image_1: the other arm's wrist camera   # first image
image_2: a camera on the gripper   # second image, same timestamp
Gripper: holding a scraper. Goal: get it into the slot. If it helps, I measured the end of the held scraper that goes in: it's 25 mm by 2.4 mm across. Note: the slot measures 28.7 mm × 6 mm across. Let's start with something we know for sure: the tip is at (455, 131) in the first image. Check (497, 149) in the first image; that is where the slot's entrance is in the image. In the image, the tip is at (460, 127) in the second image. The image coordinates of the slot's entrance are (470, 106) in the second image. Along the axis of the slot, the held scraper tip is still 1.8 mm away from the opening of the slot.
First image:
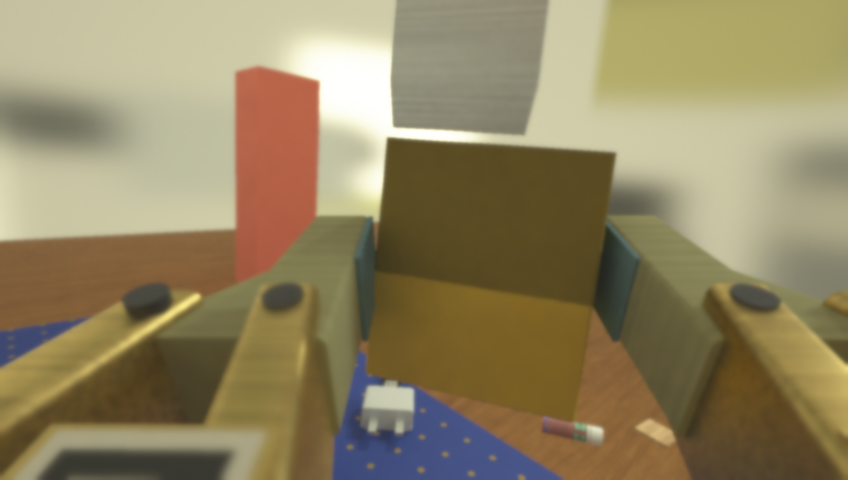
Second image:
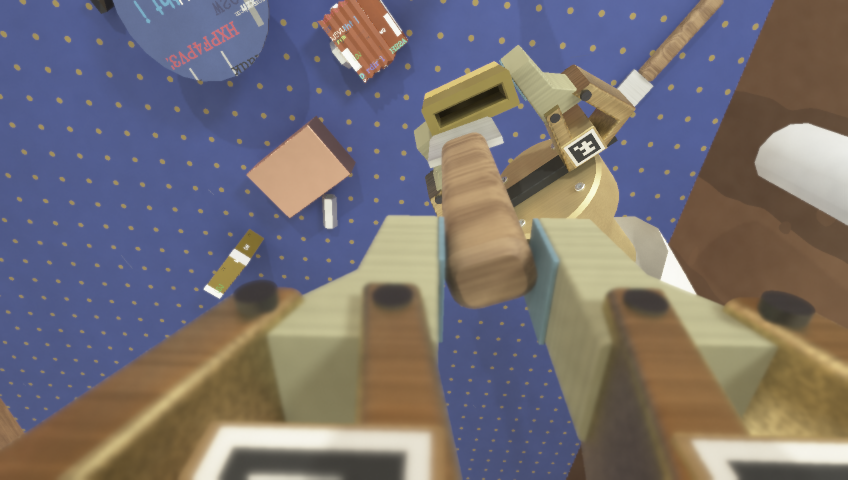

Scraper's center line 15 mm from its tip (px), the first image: (465, 37)
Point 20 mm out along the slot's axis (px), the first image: (512, 29)
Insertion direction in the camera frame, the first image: [-0.10, 0.99, 0.12]
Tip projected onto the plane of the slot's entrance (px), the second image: (460, 126)
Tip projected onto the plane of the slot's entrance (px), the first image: (454, 142)

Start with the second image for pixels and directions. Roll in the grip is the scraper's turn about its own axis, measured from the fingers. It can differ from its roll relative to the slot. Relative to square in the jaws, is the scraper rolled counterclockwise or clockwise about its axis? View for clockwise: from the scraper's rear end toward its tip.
Counterclockwise

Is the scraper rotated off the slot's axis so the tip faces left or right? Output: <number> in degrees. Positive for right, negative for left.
0

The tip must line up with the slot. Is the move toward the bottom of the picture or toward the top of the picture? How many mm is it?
Up, 7.8 mm

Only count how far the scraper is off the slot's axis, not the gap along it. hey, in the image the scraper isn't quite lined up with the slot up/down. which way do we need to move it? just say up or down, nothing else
up

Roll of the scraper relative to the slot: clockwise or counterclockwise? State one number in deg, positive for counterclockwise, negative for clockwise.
-4

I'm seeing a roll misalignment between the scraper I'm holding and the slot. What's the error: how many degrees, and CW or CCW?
4° CW
